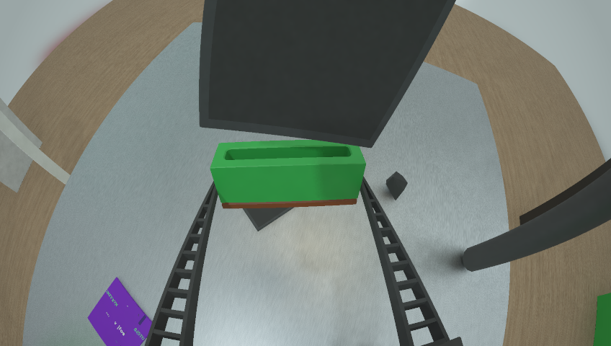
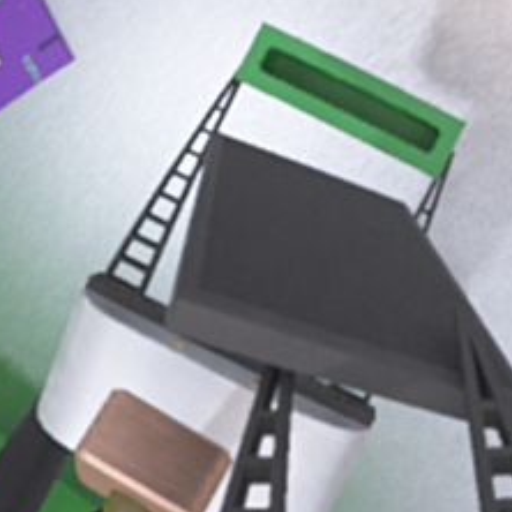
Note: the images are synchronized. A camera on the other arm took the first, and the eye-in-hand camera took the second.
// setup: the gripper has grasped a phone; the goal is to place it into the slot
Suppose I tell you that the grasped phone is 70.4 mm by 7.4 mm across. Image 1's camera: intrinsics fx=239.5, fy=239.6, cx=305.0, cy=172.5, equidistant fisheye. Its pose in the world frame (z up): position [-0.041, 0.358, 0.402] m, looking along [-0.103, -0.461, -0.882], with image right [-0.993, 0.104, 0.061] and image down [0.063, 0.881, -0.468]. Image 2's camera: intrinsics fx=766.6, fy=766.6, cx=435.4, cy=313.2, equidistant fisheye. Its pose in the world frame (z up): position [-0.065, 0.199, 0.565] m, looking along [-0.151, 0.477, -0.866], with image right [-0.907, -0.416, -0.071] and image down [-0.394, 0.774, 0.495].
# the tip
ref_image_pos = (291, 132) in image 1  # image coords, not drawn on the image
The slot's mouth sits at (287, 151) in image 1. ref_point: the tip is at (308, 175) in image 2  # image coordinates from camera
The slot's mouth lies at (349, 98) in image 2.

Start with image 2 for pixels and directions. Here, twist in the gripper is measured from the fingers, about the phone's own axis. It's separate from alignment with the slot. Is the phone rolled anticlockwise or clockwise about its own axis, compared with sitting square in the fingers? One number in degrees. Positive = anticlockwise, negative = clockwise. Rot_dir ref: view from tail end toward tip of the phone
-26
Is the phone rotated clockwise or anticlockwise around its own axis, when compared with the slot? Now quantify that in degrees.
Anticlockwise, 4°
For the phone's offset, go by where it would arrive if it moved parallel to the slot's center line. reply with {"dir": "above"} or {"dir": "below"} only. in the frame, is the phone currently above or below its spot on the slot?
{"dir": "below"}
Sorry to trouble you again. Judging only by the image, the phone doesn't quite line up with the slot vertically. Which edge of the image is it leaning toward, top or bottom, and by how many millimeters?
Bottom, 29 mm
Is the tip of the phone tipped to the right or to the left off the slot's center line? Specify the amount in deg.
Left, 9°
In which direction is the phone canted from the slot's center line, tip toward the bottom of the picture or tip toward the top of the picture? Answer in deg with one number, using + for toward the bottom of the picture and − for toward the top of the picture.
-14
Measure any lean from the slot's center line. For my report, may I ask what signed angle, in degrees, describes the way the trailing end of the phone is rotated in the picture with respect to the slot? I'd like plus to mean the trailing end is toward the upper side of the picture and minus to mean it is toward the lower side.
-14°
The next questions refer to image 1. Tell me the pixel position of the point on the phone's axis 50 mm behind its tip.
(333, 5)
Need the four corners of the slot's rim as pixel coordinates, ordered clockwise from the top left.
(227, 148), (348, 145), (352, 155), (223, 159)
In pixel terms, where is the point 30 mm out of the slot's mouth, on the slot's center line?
(286, 104)
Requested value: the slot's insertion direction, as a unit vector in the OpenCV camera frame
[-0.02, 0.75, 0.67]
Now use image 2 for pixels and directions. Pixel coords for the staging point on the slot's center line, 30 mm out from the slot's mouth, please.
(346, 90)
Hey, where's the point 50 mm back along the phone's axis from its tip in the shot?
(321, 221)
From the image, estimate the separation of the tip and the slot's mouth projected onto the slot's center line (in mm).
33 mm
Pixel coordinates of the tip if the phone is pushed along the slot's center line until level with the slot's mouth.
(316, 174)
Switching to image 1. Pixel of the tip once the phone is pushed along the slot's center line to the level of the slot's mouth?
(292, 190)
